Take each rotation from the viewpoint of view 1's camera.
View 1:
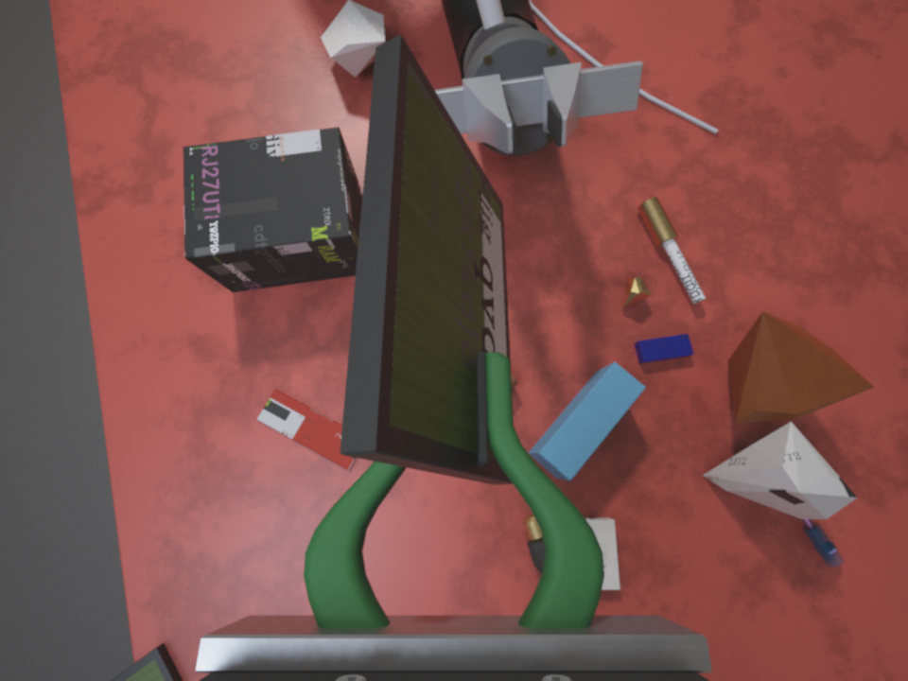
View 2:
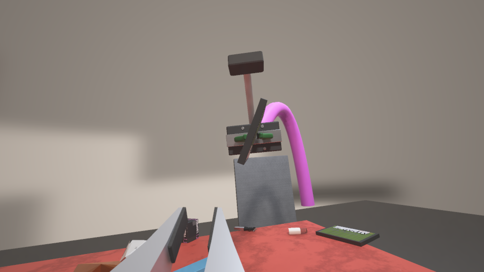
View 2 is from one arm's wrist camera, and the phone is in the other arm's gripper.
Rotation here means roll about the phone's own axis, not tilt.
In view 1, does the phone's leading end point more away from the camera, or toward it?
Away
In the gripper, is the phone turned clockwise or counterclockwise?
Counterclockwise
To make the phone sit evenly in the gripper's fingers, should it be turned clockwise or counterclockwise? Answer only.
Clockwise
